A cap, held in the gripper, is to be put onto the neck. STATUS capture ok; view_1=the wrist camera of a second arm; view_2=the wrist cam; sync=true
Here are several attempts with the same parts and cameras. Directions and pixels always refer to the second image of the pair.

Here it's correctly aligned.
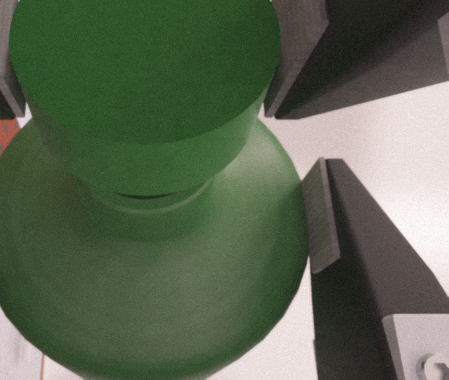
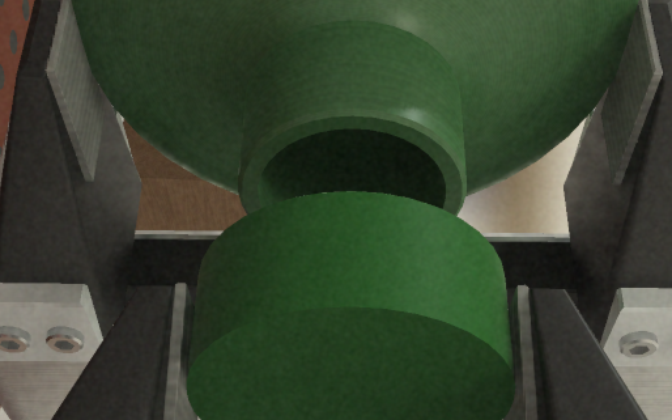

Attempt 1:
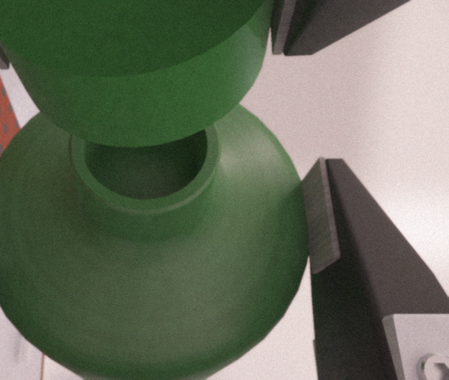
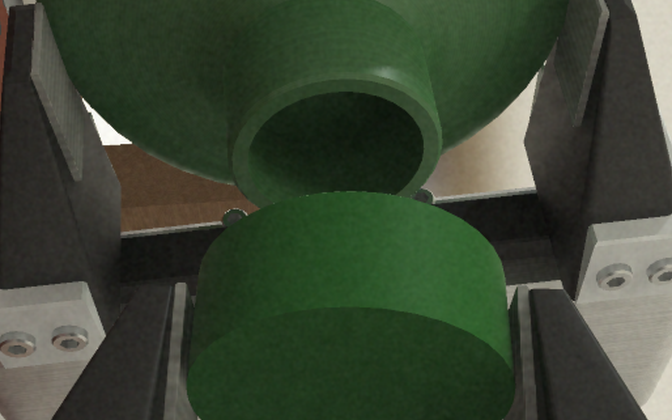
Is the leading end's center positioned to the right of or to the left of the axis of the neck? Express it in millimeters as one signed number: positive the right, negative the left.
-0.4
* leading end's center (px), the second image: (351, 290)

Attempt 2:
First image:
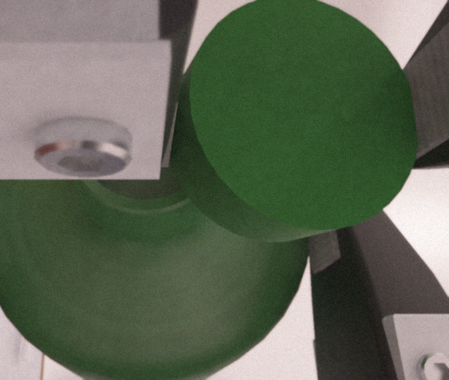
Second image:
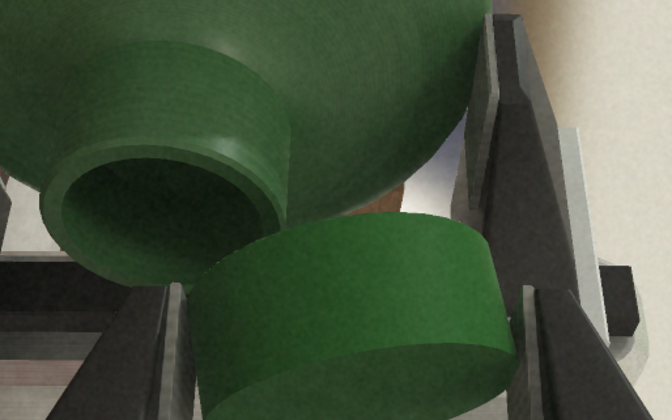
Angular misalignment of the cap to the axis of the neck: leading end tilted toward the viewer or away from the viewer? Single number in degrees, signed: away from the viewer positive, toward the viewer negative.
-11
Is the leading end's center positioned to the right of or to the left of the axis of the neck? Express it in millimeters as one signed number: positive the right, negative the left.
+19.2
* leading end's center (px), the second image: (339, 285)

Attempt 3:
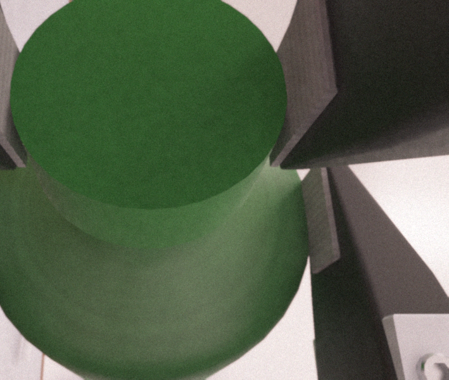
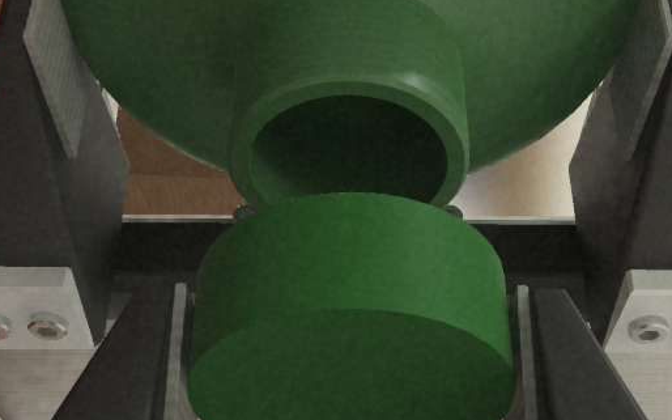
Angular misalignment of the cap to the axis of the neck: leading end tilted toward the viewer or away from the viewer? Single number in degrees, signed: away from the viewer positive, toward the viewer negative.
0
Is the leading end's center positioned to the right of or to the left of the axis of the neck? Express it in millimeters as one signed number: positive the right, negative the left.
+0.4
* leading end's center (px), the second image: (350, 289)

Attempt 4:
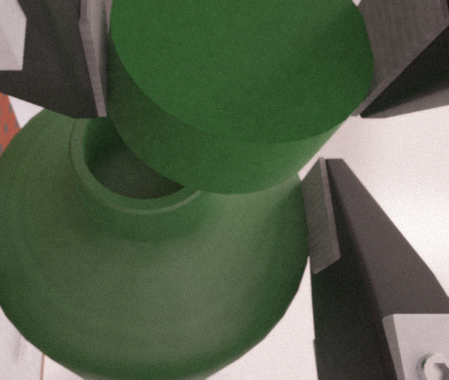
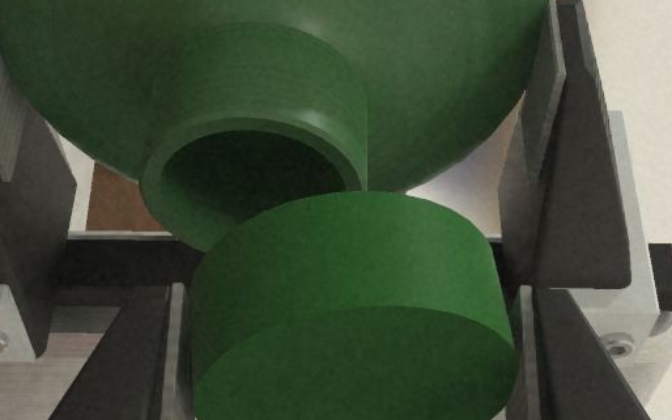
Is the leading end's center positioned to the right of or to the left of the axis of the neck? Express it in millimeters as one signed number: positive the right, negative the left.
+10.5
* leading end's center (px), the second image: (343, 290)

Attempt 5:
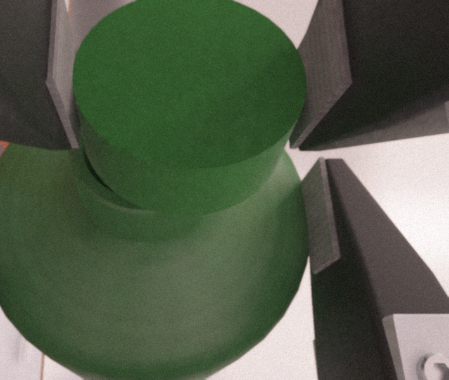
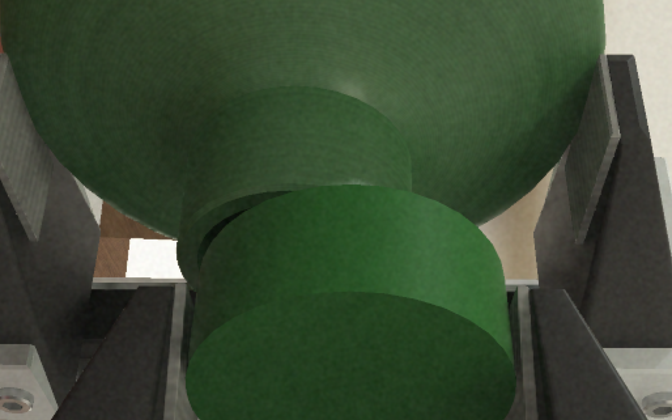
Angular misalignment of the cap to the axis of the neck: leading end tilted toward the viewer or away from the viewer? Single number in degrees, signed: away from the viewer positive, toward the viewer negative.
+4
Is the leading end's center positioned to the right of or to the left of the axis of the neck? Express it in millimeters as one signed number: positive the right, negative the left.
+6.1
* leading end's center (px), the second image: (351, 291)
